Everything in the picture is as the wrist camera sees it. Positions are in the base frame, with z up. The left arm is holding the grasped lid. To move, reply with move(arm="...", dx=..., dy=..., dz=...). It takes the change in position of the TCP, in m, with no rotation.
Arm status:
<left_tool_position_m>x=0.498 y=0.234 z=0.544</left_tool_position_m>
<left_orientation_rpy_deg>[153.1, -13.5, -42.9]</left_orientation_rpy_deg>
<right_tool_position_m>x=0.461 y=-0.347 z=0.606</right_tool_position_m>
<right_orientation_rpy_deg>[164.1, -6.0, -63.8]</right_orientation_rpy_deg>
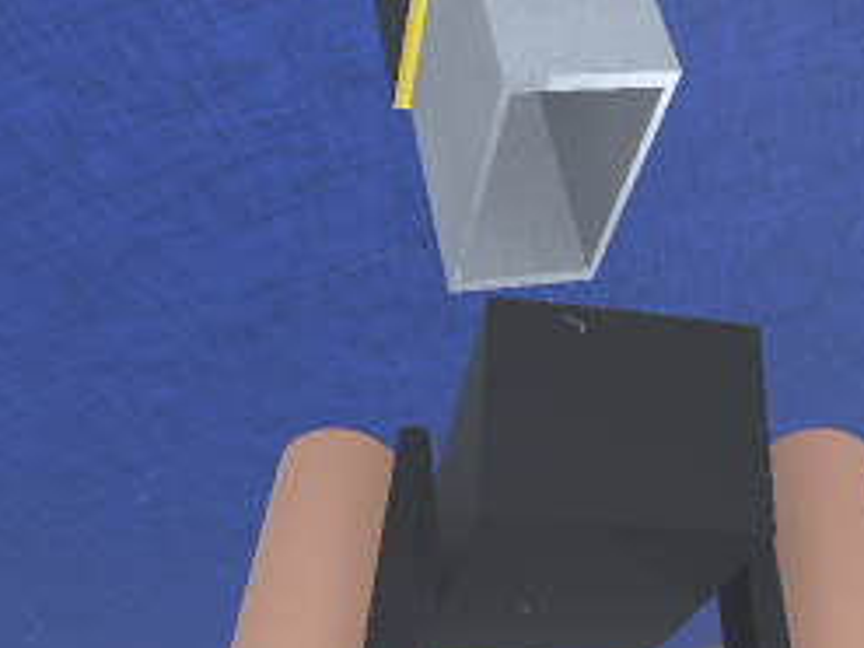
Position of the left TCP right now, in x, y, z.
x=0.498 y=0.234 z=0.544
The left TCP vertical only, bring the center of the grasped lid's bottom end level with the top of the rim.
move(arm="left", dx=0.000, dy=0.000, dz=-0.016)
